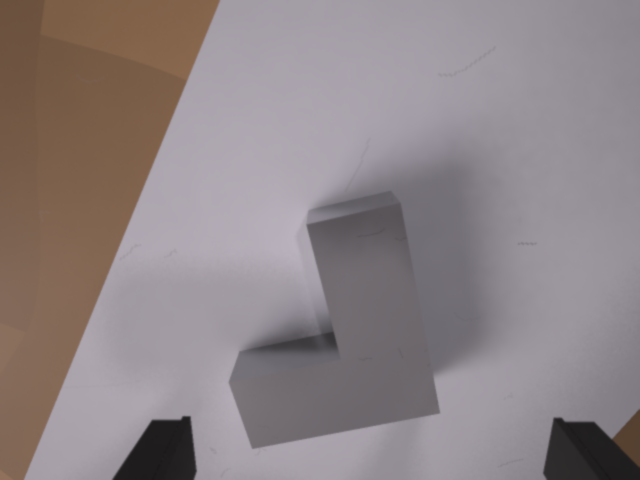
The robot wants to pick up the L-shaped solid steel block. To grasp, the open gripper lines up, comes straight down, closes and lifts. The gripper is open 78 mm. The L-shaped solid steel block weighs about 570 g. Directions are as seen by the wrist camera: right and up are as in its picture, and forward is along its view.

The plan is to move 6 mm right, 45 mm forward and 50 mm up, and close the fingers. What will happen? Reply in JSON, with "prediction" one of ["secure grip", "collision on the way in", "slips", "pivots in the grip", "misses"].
{"prediction": "pivots in the grip"}

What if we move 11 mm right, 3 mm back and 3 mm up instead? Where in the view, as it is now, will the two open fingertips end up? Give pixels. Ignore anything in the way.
(243, 436) and (607, 437)

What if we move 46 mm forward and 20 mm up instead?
(235, 316) and (472, 317)

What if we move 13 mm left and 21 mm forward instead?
(169, 406) and (458, 407)

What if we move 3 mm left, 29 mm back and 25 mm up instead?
(121, 370) and (631, 372)
